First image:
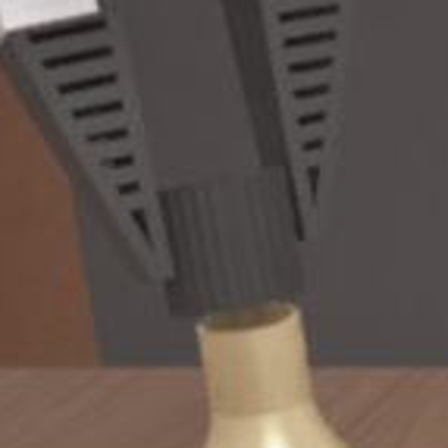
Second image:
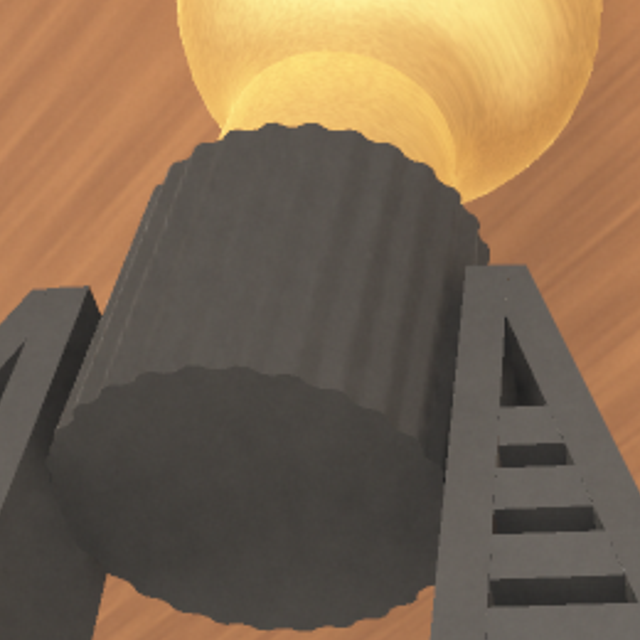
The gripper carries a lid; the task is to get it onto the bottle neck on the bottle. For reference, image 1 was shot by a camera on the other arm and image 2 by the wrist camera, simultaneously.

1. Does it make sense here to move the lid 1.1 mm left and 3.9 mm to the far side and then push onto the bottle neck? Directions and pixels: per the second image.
No. Tilt the lid's tail end 3° left and 6° to the near side, pivoting on its leading end. Then make that move, and slide it straight on.
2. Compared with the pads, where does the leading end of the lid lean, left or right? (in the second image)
right
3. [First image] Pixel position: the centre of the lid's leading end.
(237, 301)
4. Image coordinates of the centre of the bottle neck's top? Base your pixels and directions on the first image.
(248, 316)
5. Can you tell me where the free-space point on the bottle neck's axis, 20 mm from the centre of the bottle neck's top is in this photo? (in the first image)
(233, 215)
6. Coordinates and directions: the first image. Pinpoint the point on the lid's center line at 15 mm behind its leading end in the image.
(223, 224)
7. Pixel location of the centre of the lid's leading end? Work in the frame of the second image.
(317, 262)
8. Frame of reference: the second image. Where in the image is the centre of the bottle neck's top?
(302, 264)
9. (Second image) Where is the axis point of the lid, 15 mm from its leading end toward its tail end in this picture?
(279, 409)
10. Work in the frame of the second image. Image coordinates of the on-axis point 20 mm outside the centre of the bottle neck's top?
(242, 434)
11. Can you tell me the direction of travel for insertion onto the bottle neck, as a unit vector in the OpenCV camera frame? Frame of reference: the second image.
[0.08, -0.56, 0.83]
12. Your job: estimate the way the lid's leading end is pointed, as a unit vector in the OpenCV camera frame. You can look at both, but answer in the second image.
[0.07, -0.65, 0.76]
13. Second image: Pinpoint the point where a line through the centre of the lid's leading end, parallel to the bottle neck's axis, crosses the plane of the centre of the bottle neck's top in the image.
(328, 231)
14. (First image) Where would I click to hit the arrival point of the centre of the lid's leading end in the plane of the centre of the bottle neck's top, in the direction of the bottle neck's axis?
(241, 322)
